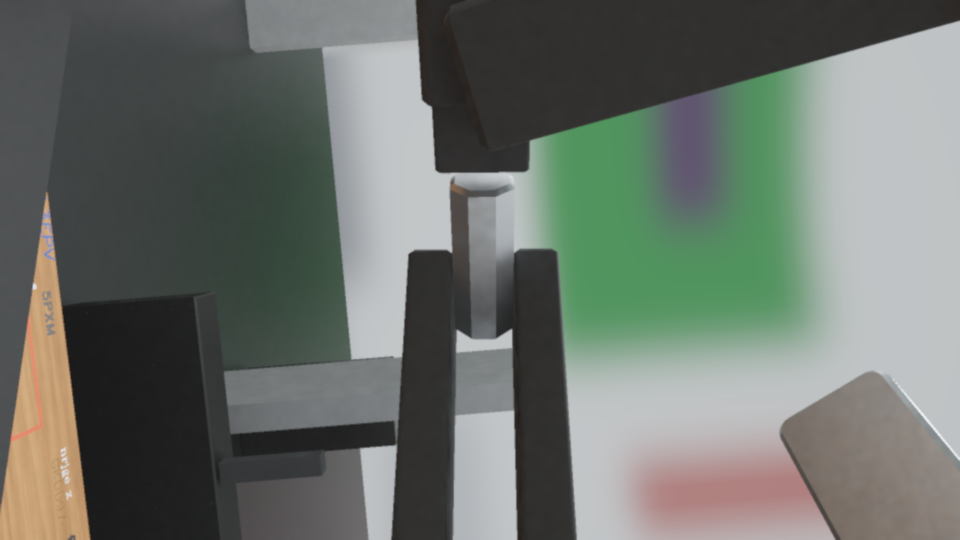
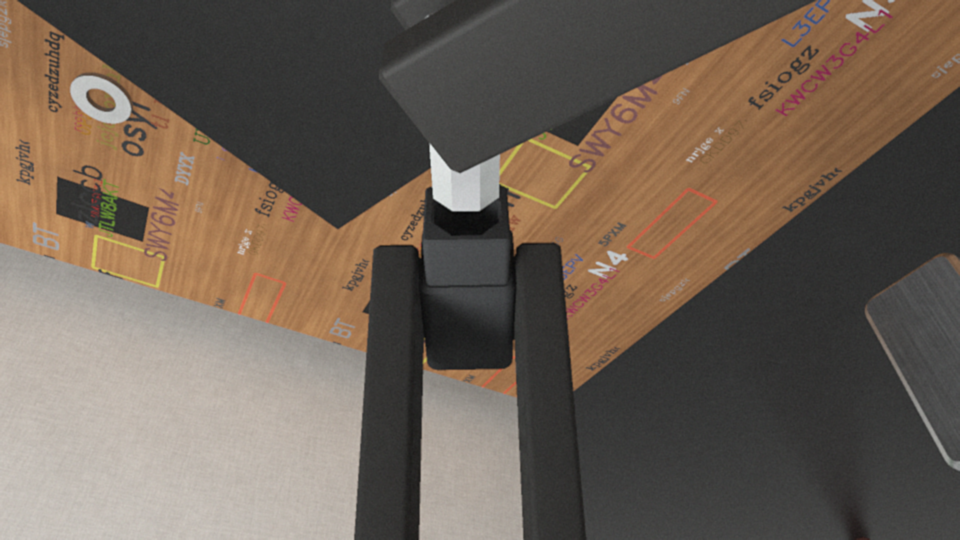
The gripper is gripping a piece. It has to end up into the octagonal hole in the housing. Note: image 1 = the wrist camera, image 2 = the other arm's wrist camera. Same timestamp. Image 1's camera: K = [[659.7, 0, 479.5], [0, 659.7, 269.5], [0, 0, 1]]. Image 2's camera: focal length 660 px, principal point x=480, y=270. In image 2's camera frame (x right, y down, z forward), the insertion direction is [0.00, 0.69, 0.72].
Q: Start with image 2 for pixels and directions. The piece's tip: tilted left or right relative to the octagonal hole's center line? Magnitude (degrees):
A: 0°

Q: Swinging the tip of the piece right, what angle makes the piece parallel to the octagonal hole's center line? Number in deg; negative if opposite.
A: 0
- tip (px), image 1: x=482, y=178
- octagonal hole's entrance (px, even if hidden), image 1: x=482, y=156
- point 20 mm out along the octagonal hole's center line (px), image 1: x=483, y=255
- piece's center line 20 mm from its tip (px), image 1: x=483, y=274
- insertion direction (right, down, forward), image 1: [-0.01, -0.85, -0.52]
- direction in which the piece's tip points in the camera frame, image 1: [-0.01, -0.85, -0.52]
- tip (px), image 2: x=466, y=193
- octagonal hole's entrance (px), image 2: x=466, y=211
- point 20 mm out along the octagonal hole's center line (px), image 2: x=463, y=118
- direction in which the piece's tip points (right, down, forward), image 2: [0.00, 0.69, 0.72]
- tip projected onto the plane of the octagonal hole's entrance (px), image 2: x=466, y=211
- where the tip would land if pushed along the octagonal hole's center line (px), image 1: x=481, y=156
